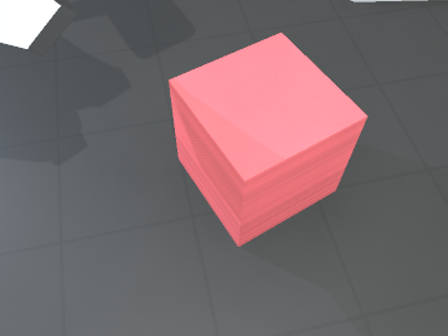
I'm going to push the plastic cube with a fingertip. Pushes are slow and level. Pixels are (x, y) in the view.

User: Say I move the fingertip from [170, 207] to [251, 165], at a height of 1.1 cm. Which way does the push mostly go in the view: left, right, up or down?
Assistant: right

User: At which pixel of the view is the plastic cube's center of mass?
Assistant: [259, 140]

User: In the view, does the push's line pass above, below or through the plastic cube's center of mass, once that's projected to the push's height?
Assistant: Through it

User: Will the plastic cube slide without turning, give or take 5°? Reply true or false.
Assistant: true
